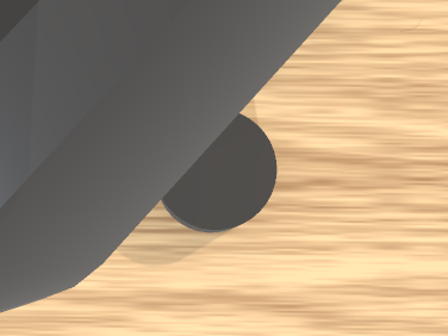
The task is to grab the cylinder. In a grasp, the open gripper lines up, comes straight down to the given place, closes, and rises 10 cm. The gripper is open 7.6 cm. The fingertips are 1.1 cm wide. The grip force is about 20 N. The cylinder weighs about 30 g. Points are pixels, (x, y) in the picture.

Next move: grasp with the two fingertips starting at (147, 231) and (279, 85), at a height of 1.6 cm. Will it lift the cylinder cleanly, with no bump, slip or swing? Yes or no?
Yes
